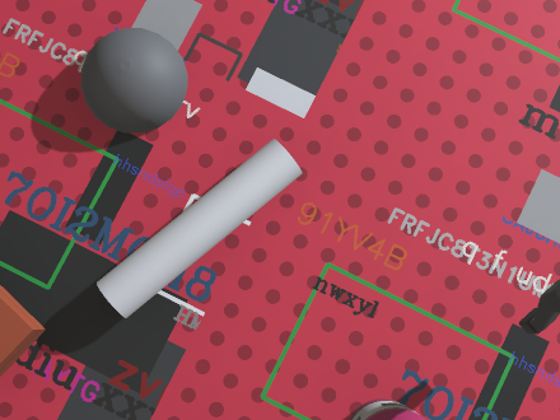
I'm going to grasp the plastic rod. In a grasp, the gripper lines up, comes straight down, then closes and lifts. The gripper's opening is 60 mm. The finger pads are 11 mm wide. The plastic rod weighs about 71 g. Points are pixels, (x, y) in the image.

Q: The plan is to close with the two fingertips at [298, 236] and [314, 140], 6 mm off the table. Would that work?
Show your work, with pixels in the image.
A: Way in: clear.
The fingers overlap it by 15 mm from their tips.
They only catch its edge, so the first finger pushes it aside.
Answer: No
